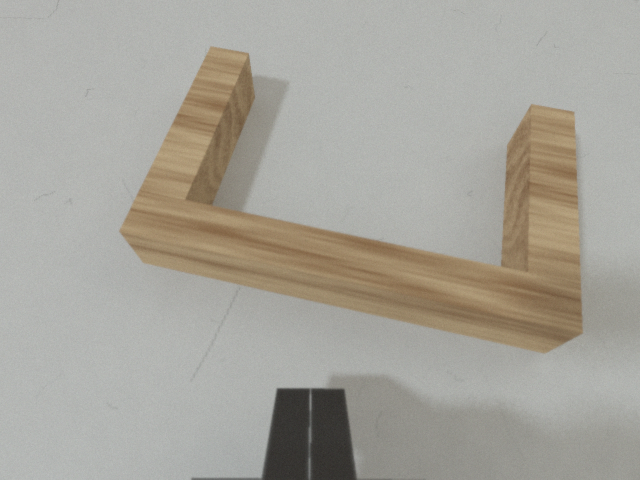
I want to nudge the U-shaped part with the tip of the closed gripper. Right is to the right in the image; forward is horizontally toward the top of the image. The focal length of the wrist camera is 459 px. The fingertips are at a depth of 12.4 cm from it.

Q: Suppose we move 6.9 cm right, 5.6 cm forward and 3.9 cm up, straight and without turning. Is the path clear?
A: Yes.
